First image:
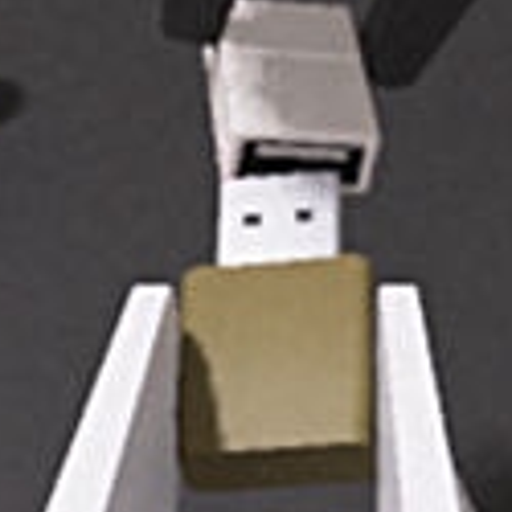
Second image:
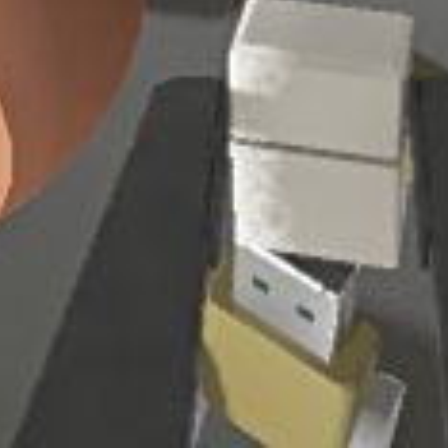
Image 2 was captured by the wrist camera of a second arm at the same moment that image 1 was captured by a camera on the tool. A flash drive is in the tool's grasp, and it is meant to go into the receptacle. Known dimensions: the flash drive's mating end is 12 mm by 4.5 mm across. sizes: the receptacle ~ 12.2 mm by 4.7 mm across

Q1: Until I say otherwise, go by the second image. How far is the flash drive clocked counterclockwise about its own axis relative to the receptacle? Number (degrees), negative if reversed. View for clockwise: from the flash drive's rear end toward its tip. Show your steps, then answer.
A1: Across its tip, its midline runs from (247, 217) to (350, 281)
Matched to the receptacle, that would run from (239, 235) to (357, 262)
So it's rolled about 19° counterclockwise
=> +19

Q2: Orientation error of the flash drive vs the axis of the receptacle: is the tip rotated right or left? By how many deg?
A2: 4 degrees right

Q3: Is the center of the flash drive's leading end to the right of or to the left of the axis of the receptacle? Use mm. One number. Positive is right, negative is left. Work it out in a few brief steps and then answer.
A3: Tip at (297, 248), receptacle at (322, 223)
Gap along the axis ≈ 4.1 mm
Pushed straight in, it lands at (297, 218)
Its miss has a component of 24.7 px left
Scale that way ≈ 10.21 px/mm
Offset = 24.7 / 10.21 = 2.4 mm
=> -2.4

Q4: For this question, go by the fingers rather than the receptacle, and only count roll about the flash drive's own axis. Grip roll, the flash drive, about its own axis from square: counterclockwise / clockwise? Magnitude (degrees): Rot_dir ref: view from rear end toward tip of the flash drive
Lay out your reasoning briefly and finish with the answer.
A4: Across its tip, its midline runs from (247, 217) to (350, 281)
Square in the fingers, that would run from (243, 224) to (354, 273)
So it's rolled about 8° counterclockwise
=> 8 degrees counterclockwise

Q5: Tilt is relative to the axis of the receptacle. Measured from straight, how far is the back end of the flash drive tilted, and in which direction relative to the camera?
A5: 10°, away from the camera

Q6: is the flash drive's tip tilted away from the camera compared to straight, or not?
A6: no

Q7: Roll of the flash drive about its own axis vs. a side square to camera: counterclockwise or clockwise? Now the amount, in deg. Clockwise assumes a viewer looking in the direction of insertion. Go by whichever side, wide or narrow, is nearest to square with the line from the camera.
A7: 25 degrees counterclockwise
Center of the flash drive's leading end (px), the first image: (282, 188)
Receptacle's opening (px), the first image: (301, 163)
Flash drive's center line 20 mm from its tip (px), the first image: (279, 348)
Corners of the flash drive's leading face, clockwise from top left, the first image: (221, 179), (337, 169), (343, 197), (229, 207)
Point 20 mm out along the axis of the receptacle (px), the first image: (326, 298)
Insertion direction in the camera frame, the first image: [-0.13, -0.72, 0.68]
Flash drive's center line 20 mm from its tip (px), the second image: (286, 352)
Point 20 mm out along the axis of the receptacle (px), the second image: (322, 364)
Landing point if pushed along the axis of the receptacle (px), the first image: (278, 162)

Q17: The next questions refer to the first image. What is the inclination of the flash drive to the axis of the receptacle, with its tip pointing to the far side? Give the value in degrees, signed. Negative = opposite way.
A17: -7

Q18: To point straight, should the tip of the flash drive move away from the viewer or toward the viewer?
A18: away
